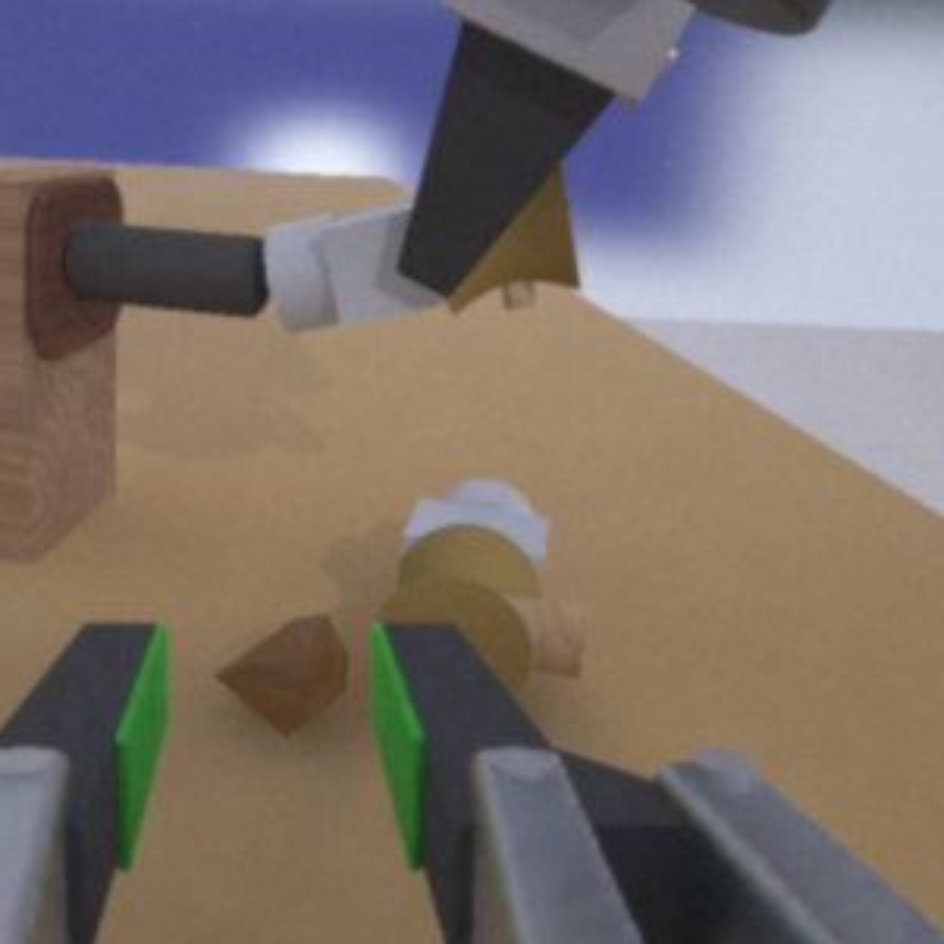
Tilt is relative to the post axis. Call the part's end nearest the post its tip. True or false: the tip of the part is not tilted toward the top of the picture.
True
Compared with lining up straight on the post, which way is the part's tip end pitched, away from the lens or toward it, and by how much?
Away from the lens, 3°
